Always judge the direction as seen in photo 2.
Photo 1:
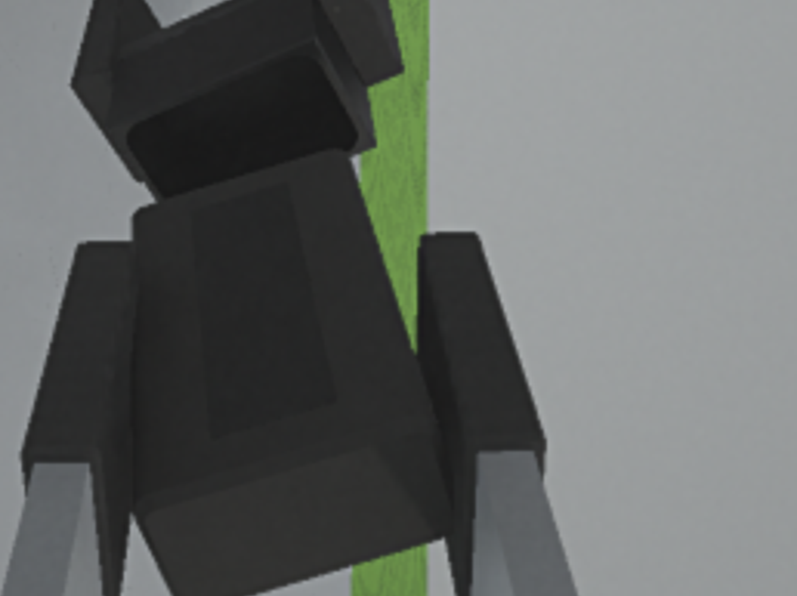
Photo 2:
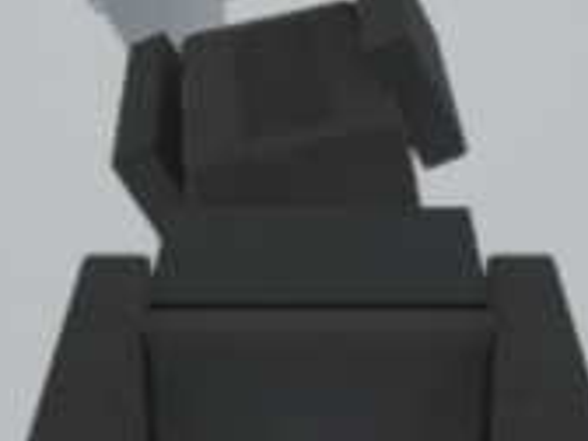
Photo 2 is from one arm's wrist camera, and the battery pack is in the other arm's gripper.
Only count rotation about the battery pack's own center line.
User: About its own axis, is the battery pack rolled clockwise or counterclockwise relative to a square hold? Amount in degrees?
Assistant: Clockwise, 14°
